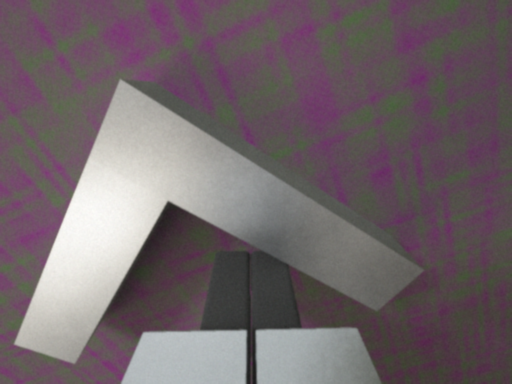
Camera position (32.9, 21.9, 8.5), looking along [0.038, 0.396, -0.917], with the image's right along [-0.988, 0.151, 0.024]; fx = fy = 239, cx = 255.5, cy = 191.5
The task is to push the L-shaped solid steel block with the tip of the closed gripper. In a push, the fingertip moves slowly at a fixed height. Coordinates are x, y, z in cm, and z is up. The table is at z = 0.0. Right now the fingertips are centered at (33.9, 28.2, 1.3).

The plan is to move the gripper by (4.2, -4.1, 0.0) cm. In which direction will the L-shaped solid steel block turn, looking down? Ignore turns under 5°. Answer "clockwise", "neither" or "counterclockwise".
neither
